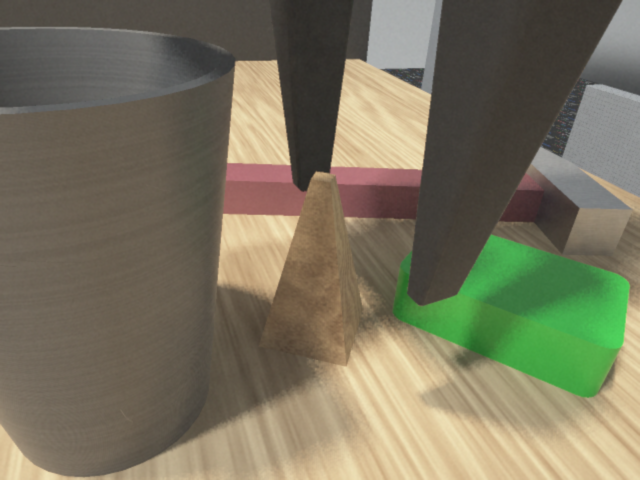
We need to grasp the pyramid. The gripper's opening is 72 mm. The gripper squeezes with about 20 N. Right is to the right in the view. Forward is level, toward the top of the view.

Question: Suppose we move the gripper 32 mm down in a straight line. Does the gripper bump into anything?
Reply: No
